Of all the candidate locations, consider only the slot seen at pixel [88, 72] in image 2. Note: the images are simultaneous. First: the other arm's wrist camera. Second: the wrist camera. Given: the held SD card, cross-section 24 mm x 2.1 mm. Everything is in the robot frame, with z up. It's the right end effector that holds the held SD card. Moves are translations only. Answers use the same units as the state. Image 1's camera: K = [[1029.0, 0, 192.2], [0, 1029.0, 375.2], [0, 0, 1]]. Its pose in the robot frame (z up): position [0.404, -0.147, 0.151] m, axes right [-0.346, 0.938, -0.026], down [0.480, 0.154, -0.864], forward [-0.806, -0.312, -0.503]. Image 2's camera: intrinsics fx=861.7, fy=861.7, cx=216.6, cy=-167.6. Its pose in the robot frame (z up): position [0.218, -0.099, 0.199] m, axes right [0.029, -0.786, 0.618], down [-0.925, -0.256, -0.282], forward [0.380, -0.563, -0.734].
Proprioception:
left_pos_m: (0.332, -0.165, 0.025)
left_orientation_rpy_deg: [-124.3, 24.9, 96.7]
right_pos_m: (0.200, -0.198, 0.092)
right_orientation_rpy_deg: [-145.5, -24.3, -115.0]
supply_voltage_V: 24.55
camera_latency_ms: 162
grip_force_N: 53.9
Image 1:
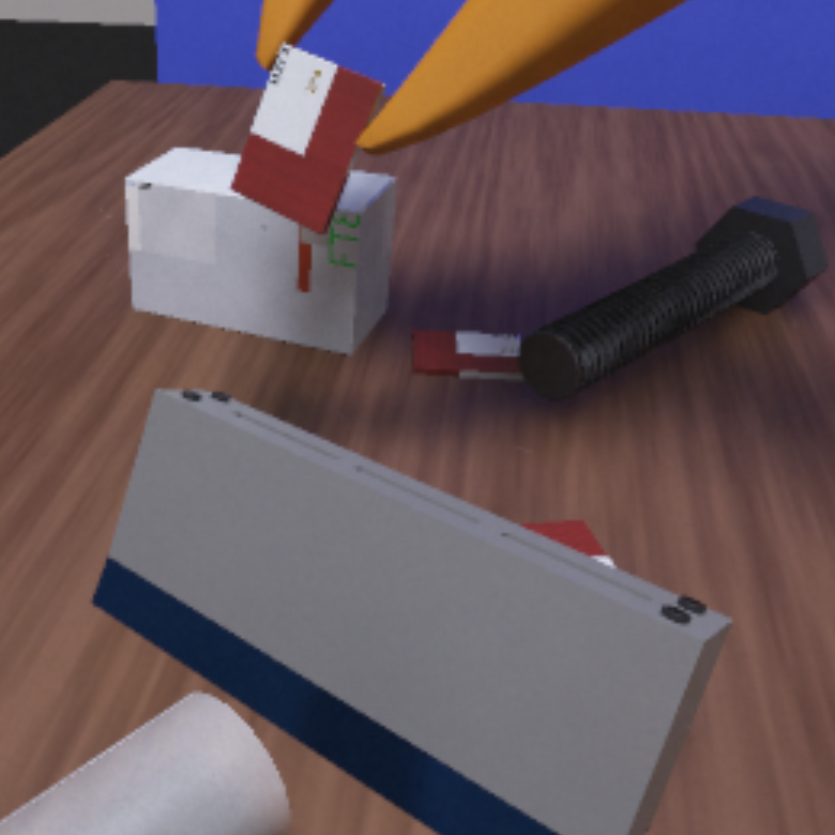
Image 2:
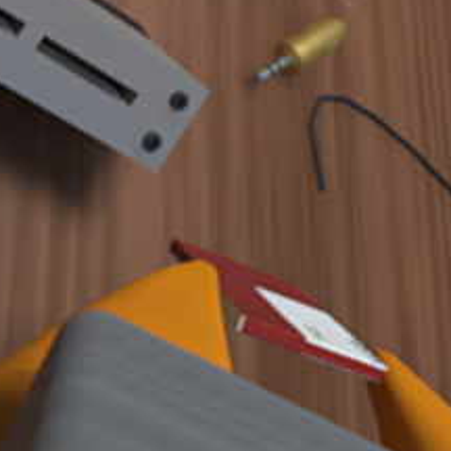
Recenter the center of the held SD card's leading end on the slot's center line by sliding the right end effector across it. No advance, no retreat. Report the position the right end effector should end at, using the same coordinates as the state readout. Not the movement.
(0.217, -0.179, 0.096)
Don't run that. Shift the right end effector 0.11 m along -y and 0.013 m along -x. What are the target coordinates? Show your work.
Now at (0.200, -0.198, 0.092)
Move by (-0.013, -0.110, 0.000)
x: 0.200 - 0.013 = 0.187
y: -0.198 - 0.110 = -0.308
z: 0.092 + 0.000 = 0.092
Answer: (0.187, -0.308, 0.092)
